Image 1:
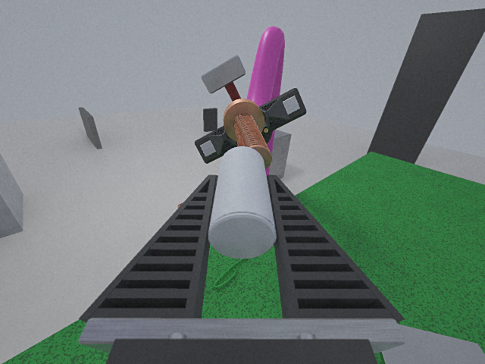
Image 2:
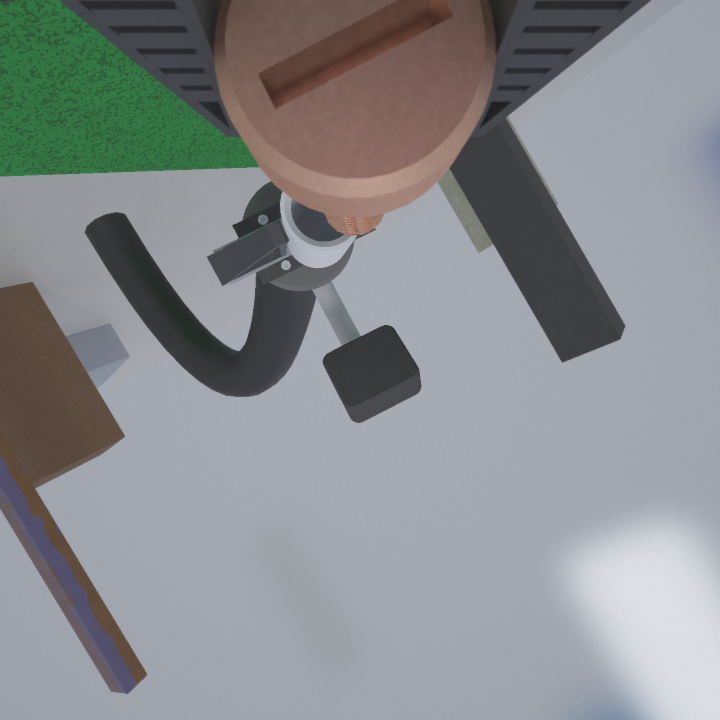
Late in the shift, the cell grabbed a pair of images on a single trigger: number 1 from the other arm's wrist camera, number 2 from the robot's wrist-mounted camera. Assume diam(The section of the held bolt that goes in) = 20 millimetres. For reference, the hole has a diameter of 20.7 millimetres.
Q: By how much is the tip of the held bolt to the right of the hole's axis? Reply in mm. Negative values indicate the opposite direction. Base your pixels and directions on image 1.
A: 9

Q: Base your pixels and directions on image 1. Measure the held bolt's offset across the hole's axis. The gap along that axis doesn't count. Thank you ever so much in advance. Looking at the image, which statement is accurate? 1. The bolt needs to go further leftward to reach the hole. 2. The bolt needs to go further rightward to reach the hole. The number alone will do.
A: 1

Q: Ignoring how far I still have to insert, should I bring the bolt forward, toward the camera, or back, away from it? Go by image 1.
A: I should bring it back.

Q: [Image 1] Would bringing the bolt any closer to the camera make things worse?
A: Yes

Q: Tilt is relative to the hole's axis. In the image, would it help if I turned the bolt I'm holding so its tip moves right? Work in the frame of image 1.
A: No

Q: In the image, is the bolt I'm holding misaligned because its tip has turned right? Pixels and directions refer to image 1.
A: Yes

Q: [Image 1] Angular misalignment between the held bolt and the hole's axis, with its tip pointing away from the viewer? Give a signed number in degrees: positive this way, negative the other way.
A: -3
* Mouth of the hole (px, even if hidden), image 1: (242, 166)
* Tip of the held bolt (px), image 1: (256, 160)
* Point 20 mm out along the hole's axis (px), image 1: (242, 151)
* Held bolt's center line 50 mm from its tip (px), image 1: (247, 132)
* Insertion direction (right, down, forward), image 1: [0.00, 0.59, -0.81]
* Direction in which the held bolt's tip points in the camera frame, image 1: [0.10, 0.55, -0.83]
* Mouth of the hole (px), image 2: (323, 207)
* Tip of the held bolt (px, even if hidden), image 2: (354, 205)
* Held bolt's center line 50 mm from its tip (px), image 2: (354, 150)
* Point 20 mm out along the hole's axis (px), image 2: (327, 191)
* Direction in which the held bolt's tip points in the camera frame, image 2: [0.00, -0.08, 1.00]
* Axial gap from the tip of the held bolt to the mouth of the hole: 1 mm
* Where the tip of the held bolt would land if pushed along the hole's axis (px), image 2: (353, 205)
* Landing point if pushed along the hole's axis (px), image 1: (256, 161)
